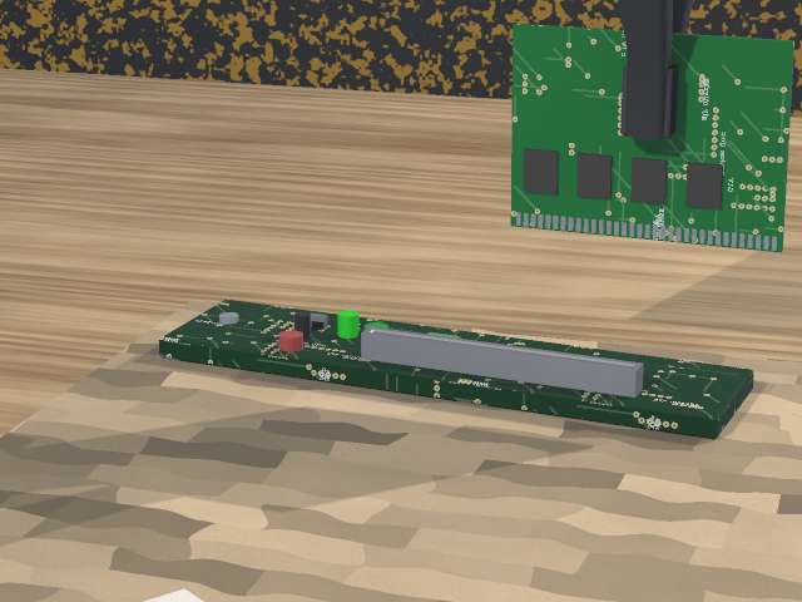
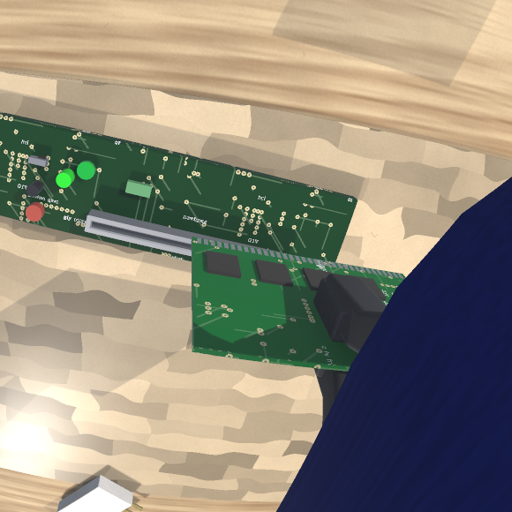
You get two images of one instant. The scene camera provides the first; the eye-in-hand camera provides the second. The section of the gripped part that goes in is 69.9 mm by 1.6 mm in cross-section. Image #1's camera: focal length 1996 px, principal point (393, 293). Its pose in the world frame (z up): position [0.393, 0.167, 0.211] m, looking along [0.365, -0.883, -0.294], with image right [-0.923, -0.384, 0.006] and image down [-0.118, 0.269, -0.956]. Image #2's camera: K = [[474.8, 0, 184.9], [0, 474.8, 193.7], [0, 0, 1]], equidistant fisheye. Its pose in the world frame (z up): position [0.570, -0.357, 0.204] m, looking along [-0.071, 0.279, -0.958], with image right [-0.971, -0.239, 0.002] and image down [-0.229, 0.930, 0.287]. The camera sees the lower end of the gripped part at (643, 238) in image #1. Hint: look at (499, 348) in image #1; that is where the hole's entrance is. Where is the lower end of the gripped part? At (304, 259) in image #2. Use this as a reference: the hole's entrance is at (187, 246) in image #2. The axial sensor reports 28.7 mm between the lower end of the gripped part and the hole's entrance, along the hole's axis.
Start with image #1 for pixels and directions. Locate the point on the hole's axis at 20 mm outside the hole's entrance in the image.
(500, 273)

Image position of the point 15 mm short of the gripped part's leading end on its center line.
(645, 181)

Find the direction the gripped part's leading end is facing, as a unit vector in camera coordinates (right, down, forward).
[0.01, 0.95, 0.32]

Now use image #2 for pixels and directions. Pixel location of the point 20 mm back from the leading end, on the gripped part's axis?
(320, 292)

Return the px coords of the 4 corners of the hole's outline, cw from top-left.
(94, 222), (278, 264), (276, 269), (93, 227)

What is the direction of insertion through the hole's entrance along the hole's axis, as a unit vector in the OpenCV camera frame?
[0.00, -0.29, 0.96]

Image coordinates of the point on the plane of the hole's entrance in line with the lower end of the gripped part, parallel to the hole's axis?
(285, 226)

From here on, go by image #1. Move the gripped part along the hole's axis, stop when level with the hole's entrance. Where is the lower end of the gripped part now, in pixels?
(639, 345)

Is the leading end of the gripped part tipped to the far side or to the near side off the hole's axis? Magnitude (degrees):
far side, 2°

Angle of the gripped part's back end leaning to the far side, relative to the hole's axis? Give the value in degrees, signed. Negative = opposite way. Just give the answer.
-2

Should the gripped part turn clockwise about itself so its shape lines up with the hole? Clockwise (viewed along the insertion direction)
yes

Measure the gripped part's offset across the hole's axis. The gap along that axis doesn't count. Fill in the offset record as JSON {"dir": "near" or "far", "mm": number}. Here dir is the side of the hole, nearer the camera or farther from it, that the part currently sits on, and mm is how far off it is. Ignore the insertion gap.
{"dir": "far", "mm": 5.7}

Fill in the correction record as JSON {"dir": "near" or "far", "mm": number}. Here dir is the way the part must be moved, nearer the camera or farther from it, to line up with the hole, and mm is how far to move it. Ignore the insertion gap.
{"dir": "near", "mm": 5.7}
